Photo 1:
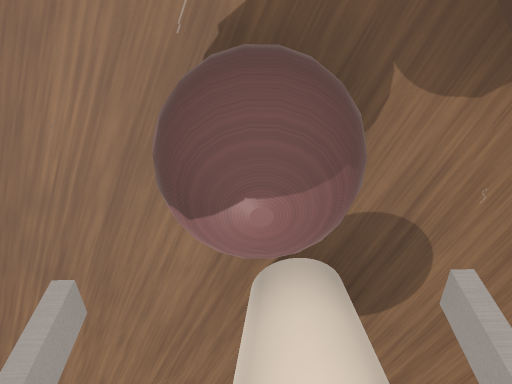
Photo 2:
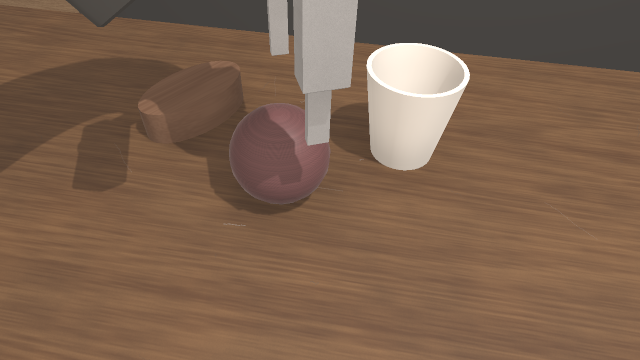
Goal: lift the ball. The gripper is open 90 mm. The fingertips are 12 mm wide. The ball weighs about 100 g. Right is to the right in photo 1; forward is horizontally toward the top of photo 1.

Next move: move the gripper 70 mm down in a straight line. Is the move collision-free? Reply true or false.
true
